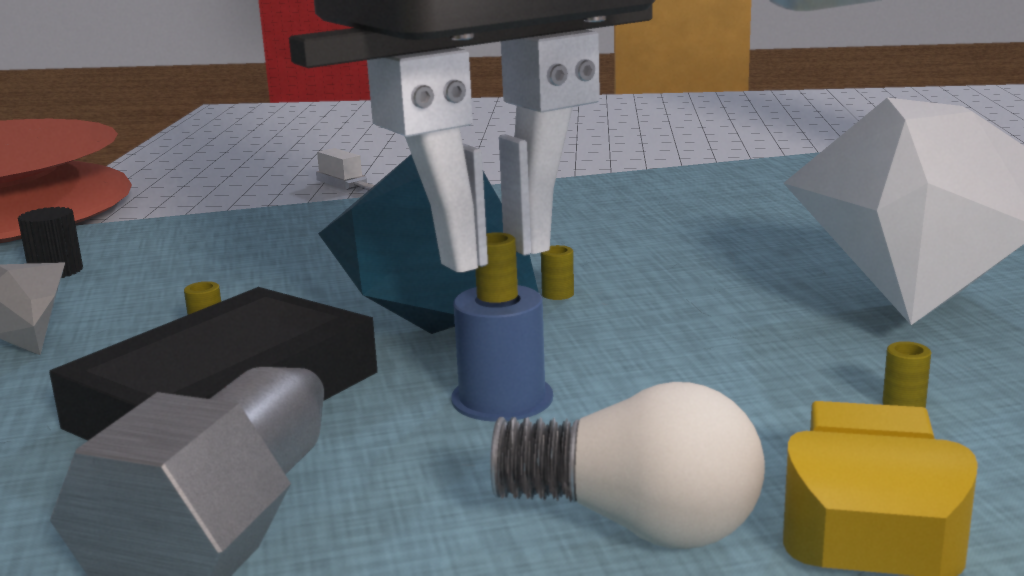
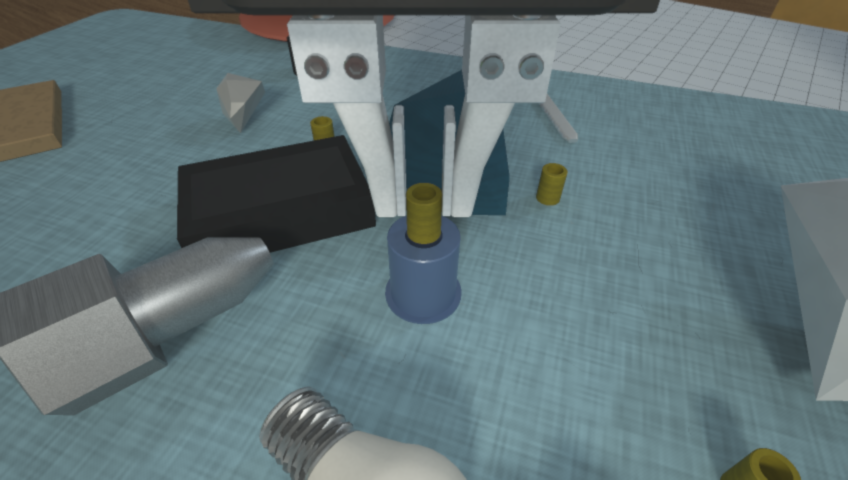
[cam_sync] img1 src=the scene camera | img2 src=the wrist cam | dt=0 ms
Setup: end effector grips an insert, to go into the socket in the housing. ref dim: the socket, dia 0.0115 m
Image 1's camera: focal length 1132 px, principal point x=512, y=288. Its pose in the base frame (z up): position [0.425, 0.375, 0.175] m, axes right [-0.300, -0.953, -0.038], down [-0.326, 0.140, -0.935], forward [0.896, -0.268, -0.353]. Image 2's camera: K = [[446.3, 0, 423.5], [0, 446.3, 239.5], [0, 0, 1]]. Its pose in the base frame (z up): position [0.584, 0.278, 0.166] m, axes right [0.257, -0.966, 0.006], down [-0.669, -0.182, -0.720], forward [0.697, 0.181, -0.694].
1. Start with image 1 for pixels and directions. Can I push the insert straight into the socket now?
Yes. It's lined up and straight, so push it straight in.
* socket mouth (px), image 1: x=497, y=299
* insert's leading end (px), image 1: x=497, y=294
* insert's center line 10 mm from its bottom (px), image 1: x=495, y=257
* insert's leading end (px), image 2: x=423, y=232
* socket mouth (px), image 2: x=423, y=235
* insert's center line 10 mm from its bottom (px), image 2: x=423, y=206
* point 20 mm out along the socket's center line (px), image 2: x=424, y=181
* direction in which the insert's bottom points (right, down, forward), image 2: [0.00, 0.72, 0.69]
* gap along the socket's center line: 1.0 mm
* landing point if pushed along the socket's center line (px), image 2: x=423, y=234
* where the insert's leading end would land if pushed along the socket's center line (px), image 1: x=497, y=298
